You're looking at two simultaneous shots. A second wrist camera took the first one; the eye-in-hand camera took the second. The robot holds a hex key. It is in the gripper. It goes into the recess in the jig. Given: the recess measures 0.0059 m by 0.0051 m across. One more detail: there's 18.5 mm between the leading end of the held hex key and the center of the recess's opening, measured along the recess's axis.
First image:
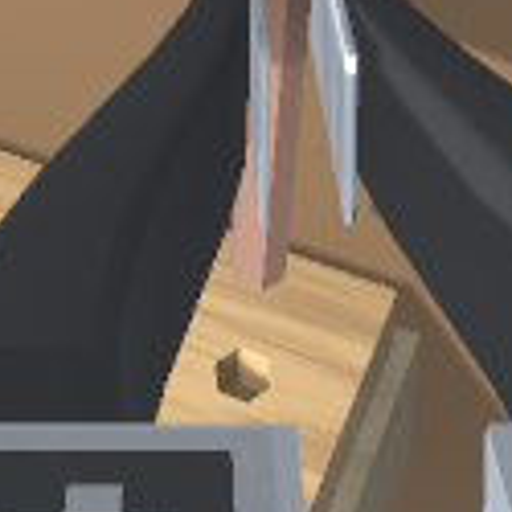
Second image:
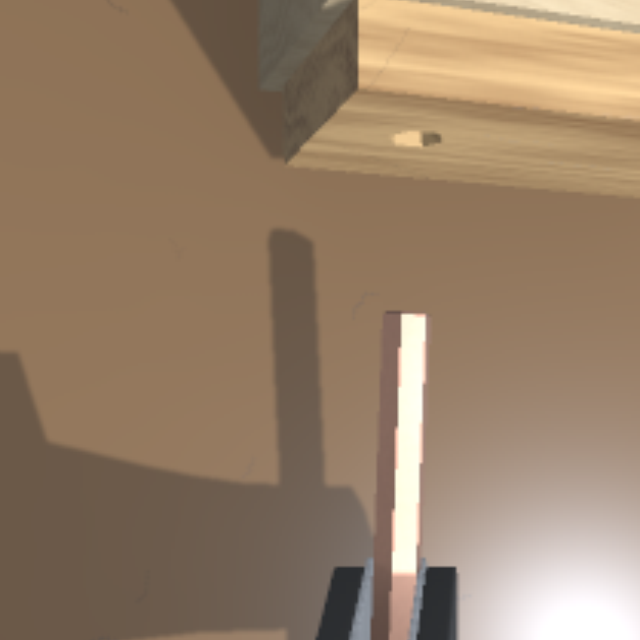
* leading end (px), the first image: [257, 271]
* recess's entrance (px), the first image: [243, 374]
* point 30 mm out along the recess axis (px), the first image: [241, 171]
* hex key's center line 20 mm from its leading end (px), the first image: [271, 101]
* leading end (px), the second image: [406, 312]
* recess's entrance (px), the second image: [416, 139]
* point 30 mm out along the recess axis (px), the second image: [422, 425]
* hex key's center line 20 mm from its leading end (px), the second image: [399, 508]
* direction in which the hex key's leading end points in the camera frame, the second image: [0.04, -1.00, -0.02]
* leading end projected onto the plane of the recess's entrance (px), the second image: [403, 134]
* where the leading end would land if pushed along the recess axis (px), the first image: [257, 391]

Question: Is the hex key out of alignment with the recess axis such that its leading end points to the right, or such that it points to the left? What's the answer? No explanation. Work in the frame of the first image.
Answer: left

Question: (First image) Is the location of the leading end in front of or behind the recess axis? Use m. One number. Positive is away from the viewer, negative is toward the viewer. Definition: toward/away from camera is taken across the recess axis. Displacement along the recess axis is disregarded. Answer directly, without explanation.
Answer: -0.0017

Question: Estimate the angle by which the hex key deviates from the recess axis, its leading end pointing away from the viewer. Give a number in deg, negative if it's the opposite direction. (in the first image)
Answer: -6

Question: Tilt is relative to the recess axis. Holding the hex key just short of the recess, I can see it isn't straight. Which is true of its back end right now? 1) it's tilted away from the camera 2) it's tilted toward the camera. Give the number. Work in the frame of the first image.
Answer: 1

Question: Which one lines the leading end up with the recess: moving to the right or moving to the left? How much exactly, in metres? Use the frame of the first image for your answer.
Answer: 0.0013 m left

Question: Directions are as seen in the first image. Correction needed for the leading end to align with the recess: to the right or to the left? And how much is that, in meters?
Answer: 0.0013 m left
